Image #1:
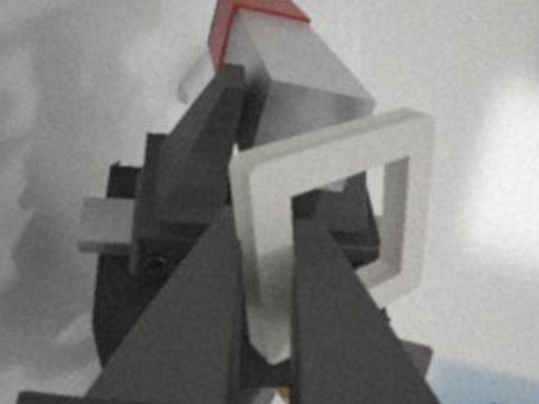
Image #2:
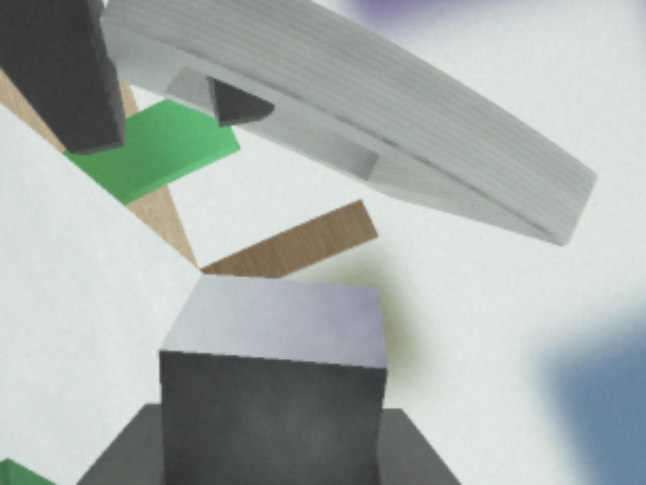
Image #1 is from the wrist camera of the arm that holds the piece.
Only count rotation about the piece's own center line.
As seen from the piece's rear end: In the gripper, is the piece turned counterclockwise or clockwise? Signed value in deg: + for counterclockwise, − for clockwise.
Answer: 7
